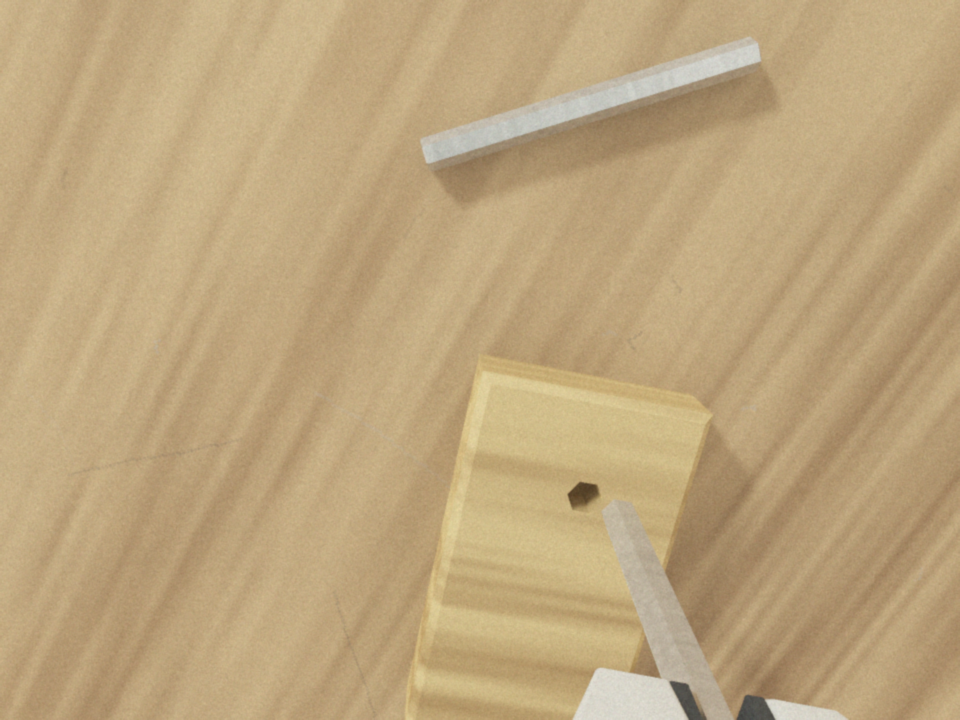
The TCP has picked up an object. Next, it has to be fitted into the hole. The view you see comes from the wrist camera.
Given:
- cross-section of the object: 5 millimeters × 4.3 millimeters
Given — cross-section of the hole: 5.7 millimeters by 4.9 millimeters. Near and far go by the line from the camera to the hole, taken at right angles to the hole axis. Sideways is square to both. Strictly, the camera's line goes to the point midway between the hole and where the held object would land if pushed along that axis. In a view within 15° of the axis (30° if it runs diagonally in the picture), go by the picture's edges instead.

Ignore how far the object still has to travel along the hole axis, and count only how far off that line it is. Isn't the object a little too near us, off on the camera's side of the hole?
Yes

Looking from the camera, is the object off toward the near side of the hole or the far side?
Near side

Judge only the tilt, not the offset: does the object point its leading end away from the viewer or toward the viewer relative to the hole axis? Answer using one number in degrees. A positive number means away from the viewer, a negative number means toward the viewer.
1.7

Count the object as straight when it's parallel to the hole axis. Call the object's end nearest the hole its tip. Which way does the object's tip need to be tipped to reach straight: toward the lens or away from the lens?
Toward the lens, by 1.7°.

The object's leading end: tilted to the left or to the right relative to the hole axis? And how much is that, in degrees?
right, 2.2 degrees

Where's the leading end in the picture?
(618,513)

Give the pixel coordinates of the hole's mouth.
(584,497)

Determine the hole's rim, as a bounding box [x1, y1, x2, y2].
[567, 481, 601, 512]

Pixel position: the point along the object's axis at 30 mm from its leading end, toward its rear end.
(677,654)

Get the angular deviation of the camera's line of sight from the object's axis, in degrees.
28.6 degrees

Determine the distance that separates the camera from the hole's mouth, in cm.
11.6 cm

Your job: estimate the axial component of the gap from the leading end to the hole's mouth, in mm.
12.6 mm

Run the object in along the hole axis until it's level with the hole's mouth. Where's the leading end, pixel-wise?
(599,476)

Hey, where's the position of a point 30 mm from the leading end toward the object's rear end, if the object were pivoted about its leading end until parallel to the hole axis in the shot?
(691,656)
